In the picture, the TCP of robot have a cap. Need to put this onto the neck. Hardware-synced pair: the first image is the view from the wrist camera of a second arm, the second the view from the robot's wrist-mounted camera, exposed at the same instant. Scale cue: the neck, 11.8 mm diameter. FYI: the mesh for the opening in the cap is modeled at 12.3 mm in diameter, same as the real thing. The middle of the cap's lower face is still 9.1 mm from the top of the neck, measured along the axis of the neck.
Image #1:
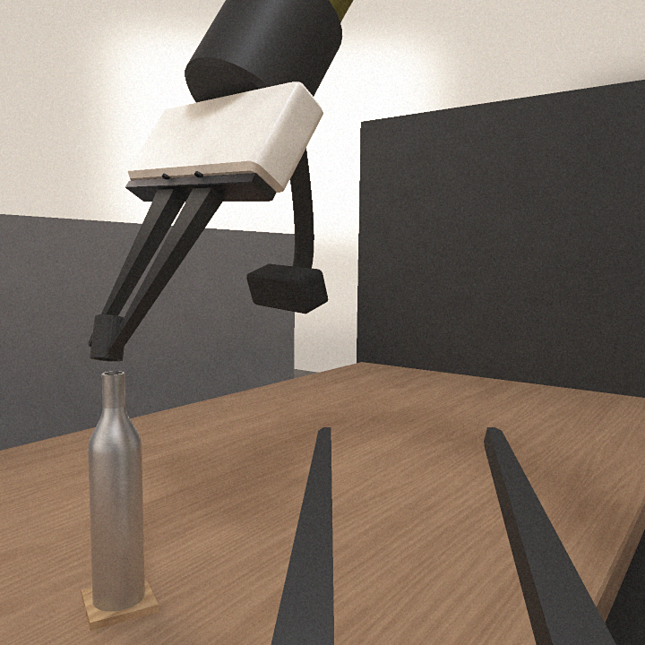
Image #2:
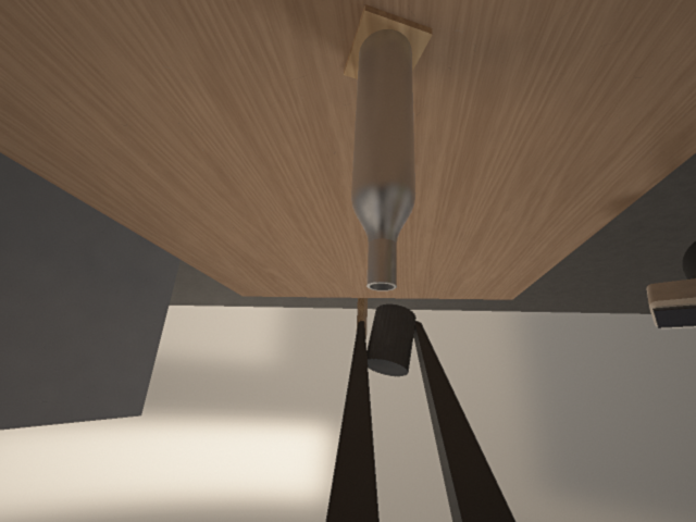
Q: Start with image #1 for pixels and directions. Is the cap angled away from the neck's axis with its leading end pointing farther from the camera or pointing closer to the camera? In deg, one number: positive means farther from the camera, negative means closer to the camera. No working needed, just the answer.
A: -16
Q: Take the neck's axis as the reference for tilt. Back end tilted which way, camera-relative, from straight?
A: Away from the camera.
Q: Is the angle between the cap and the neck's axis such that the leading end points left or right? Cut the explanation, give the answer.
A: left
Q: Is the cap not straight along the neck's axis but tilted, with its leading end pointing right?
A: no
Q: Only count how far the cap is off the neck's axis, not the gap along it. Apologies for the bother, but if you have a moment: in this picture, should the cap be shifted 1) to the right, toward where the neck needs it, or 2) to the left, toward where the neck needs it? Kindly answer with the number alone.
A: 1
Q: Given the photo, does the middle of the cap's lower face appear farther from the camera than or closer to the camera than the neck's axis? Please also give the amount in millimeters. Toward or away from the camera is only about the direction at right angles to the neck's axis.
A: closer, 8.7 mm
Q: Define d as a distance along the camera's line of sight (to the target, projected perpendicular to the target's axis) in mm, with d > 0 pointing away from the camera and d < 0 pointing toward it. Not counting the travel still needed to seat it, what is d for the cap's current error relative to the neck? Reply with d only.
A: -8.7
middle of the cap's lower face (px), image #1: (106, 359)
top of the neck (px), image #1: (113, 373)
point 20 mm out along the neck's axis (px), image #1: (112, 336)
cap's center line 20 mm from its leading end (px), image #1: (110, 322)
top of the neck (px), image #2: (381, 287)
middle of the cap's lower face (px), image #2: (395, 314)
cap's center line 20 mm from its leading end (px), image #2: (386, 362)
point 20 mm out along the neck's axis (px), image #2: (381, 338)
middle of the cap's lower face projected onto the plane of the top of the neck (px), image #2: (395, 292)
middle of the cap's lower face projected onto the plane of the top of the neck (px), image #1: (106, 376)
